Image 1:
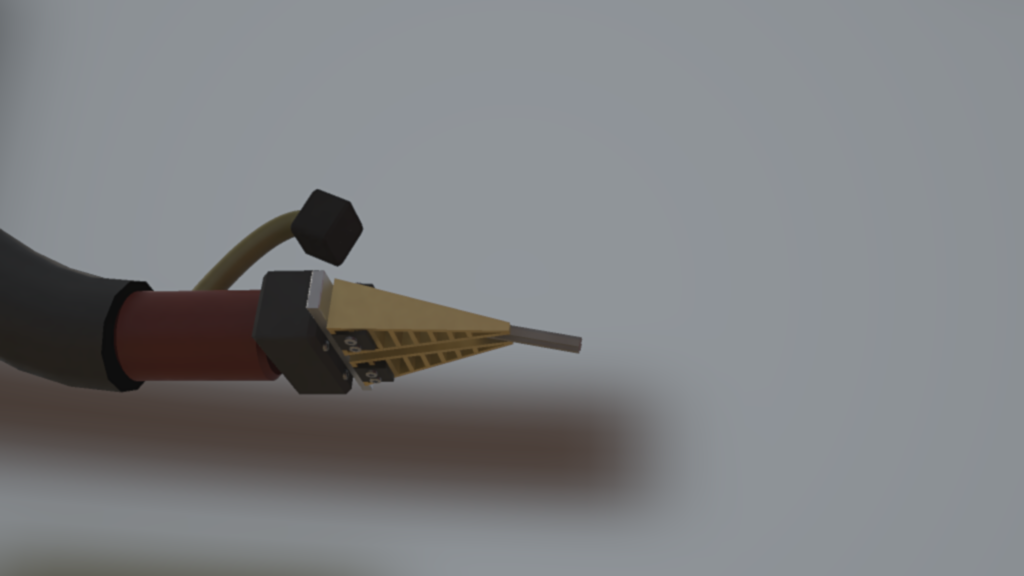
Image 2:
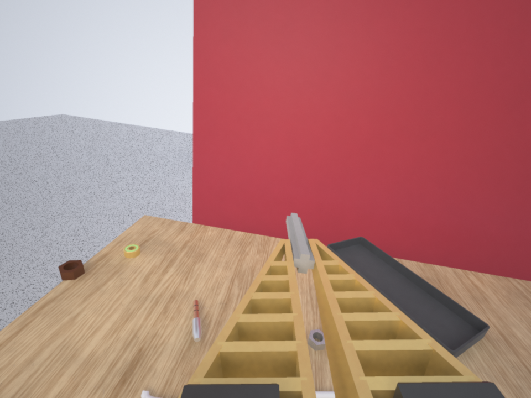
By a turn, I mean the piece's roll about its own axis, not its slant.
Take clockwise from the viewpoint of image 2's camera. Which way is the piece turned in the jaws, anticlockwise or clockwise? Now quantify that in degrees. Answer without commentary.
Clockwise, 8.3°
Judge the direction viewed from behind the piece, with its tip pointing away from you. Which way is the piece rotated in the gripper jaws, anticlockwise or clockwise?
Clockwise
